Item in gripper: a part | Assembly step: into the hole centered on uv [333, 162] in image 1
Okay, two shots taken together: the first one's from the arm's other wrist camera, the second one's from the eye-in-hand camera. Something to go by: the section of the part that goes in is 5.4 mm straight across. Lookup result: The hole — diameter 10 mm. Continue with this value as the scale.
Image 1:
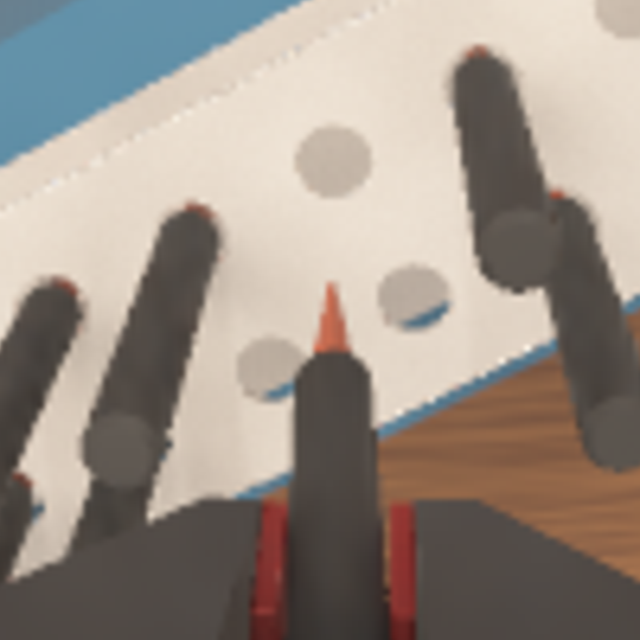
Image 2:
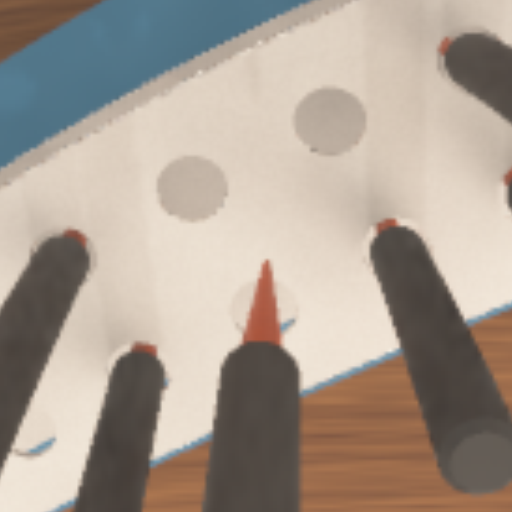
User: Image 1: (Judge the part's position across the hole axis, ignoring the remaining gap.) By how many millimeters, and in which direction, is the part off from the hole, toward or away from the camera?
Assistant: 11.7 mm away from the camera

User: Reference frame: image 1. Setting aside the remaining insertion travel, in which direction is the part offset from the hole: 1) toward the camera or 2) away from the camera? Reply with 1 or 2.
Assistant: 2

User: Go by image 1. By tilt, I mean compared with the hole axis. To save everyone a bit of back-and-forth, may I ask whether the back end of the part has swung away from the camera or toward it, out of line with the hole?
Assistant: Toward

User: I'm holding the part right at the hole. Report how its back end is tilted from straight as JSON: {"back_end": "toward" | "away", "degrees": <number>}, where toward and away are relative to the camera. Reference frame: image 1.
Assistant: {"back_end": "toward", "degrees": 2.7}

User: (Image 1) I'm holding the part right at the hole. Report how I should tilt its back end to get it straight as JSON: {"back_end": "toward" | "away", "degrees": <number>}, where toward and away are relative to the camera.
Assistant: {"back_end": "away", "degrees": 2.7}

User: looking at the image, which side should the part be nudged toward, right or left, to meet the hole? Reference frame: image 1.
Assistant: left

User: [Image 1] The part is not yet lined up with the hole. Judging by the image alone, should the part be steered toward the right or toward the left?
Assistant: Toward the left

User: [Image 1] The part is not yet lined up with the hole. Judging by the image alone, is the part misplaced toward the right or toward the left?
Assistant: Toward the right

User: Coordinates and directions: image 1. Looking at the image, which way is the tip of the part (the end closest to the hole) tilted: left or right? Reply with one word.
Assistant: left
